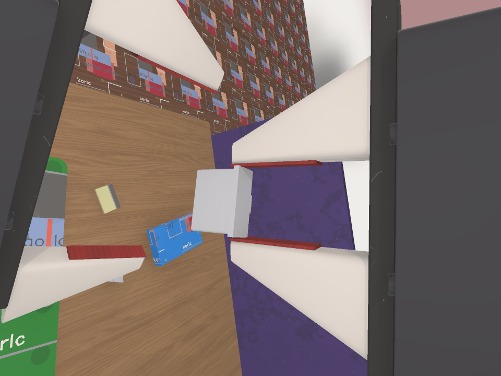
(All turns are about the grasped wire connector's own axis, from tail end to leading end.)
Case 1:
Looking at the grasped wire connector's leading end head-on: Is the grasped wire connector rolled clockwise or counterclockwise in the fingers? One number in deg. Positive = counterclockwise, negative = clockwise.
8
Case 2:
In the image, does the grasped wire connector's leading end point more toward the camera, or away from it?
away
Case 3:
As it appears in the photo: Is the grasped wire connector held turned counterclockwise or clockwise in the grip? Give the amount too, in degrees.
8 degrees clockwise
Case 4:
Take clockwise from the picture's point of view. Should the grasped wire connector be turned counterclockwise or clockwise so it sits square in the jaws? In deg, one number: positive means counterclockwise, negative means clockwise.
8
